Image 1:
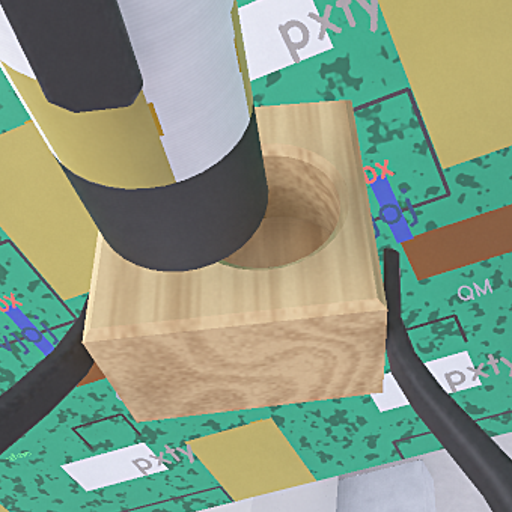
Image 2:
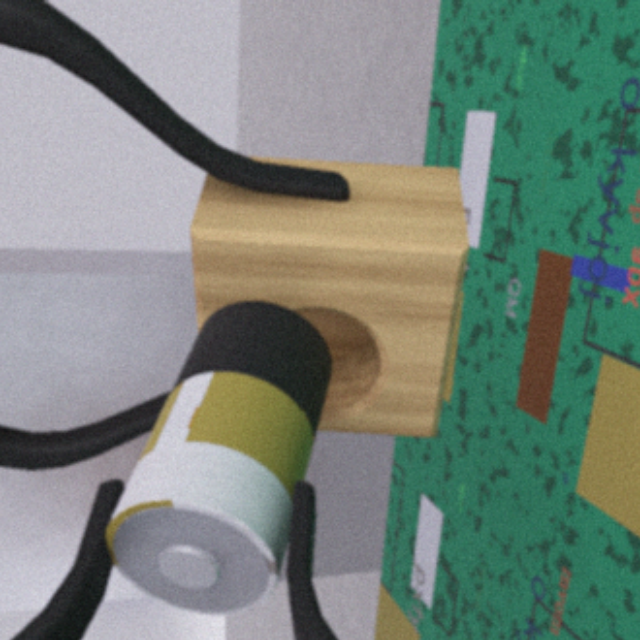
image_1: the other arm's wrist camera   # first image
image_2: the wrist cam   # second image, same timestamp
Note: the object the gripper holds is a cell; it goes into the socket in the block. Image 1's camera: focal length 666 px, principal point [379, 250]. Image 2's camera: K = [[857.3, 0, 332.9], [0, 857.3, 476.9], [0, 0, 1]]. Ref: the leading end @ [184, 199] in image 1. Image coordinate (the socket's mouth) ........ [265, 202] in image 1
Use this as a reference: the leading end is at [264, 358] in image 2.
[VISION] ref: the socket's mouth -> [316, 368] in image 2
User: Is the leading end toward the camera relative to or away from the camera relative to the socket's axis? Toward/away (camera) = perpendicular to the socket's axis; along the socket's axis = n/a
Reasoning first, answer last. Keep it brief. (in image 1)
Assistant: Image 1: leading end at [184, 199], socket at [265, 202]
Image 2: leading end at [264, 358], socket at [316, 368]
Let g be the gap along the axis, d the offset away from image 1's camera, and s the offset to the right in image 1
s ≈ -12.8 mm
In image 1 it looks 2.4 mm out along the axis: 0.67 g + 0.74 d + 0.06 s = 2.4
In image 2 it looks -9.8 mm across the axis (right is positive): 0.98 d + 0.21 s = -9.8
Solving: g = 12.7 mm, d = -7.3 mm
=> toward

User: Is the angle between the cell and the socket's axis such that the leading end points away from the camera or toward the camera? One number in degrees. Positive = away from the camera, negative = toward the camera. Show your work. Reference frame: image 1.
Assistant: If it were straight, the cell would be seen about 44° from end-on
It's seen about 36° from end-on
Its back end leans 44 - 36 = 8° toward the camera, so its leading end points away from the camera
=> 8

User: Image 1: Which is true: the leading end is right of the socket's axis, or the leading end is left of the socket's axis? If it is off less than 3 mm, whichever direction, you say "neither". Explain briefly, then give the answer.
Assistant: Leading end at [184, 199], socket at [265, 202]
Gap along the axis ≈ 12.9 mm
Pushed straight in, it lands at [200, 249]
Its miss has a component of 74.7 px left
Scale that way ≈ 5.83 px/mm
Offset = 74.7 / 5.83 = 12.8 mm
=> left

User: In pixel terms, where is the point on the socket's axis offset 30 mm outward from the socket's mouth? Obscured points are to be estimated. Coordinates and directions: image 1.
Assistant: [241, 64]

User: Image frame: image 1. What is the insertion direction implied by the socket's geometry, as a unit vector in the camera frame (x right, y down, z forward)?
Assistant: [-0.02, 0.60, 0.80]

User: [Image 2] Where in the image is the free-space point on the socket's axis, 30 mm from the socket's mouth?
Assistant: [308, 468]

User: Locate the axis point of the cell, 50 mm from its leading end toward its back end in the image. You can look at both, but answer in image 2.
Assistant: [190, 563]

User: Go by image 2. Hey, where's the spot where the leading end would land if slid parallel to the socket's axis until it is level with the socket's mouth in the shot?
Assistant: [270, 319]

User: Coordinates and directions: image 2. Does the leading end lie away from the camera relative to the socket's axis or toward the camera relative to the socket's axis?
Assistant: toward

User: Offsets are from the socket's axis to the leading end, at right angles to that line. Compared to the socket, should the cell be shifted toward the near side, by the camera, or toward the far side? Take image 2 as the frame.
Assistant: Toward the far side, 10.6 mm.
